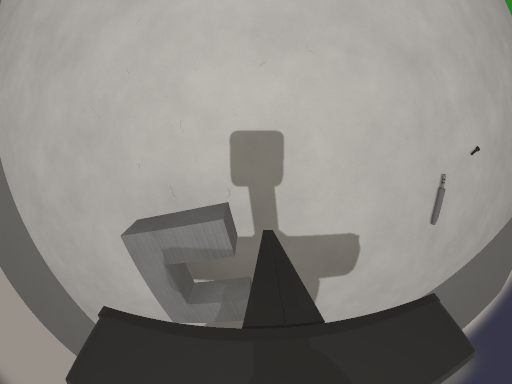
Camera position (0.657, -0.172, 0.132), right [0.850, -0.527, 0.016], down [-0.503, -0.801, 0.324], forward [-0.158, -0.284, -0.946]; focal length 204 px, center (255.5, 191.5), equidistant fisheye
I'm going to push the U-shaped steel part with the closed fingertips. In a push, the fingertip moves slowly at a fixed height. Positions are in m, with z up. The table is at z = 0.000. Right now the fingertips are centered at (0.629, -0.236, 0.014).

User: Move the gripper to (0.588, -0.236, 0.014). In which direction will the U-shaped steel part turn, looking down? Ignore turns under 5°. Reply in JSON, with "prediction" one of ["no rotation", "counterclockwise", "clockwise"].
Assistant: {"prediction": "no rotation"}
